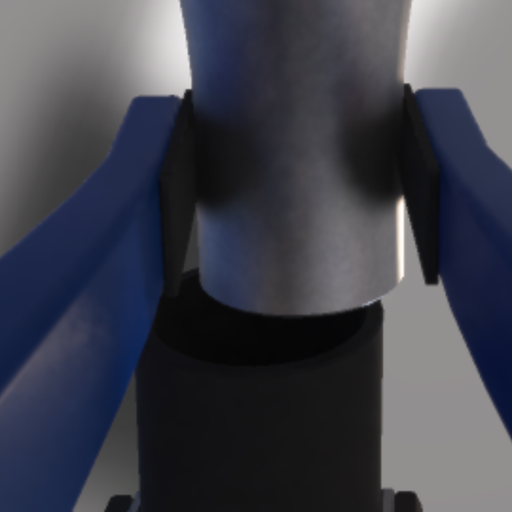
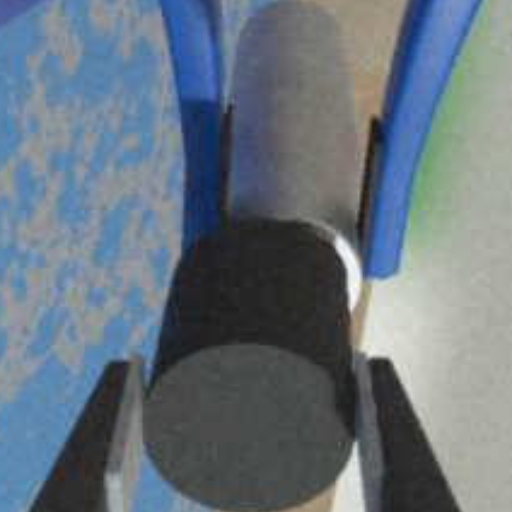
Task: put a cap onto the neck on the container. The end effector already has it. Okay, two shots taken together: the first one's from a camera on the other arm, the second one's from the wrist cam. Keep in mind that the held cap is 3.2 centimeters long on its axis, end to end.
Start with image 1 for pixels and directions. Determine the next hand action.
Tilt the cap's tail end 3° nearer to the camera, pivoting on its leading end. Move the cap 0.45 cm to the right and 0.07 cm nearer to the camera. Then push it straight on.
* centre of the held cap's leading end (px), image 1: x=260, y=309
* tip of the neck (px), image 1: x=302, y=274
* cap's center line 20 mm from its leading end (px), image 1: x=261, y=477
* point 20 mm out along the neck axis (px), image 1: x=305, y=450
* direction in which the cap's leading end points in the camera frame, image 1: [0.02, -0.97, -0.22]
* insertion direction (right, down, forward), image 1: [0.00, -0.99, -0.17]
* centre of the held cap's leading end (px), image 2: x=259, y=296
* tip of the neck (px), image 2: x=290, y=282
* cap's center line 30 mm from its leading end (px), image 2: x=248, y=425
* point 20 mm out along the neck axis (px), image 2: x=290, y=353
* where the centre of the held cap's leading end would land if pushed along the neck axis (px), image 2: x=260, y=283
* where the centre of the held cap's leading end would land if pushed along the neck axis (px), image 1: x=259, y=274
